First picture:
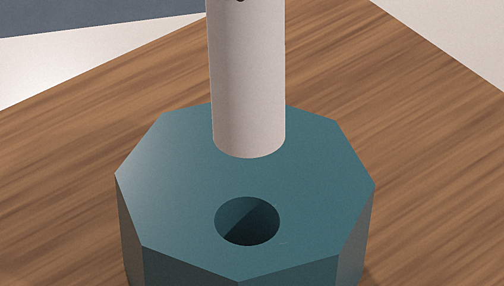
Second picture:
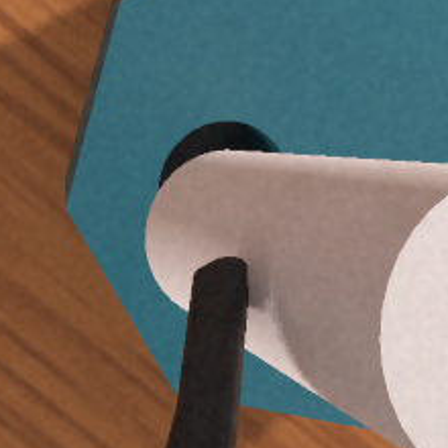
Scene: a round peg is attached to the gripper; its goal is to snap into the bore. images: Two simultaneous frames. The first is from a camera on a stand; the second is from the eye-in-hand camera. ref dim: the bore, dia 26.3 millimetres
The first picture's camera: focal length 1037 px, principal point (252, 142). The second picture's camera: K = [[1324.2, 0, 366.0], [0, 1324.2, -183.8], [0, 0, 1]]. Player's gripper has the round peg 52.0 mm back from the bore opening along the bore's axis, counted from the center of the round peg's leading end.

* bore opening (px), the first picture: (247, 220)
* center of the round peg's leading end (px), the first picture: (249, 136)
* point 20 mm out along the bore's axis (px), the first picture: (247, 185)
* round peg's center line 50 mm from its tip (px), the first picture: (245, 14)
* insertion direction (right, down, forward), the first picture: [-0.02, 0.72, 0.69]
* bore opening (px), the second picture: (225, 188)
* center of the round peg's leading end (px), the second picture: (225, 233)
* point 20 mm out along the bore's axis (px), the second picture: (237, 200)
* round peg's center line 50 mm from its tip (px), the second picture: (314, 261)
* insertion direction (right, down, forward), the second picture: [-0.22, 0.16, 0.96]
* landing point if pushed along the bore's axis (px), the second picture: (194, 195)
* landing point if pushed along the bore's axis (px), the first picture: (246, 232)
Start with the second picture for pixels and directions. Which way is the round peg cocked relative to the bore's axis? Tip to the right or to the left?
left
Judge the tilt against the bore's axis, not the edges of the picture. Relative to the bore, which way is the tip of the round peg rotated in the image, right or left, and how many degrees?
Left, 6 degrees
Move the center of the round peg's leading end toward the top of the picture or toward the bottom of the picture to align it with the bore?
up
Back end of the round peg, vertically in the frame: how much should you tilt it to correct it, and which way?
4°, down
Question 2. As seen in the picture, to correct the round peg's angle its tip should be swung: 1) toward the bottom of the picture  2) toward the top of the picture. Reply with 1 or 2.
2
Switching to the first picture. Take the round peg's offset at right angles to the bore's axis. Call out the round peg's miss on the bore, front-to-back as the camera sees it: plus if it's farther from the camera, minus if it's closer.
-6.1 mm
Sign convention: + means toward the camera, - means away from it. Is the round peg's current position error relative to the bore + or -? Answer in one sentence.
The error is +.
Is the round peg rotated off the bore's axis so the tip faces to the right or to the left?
right
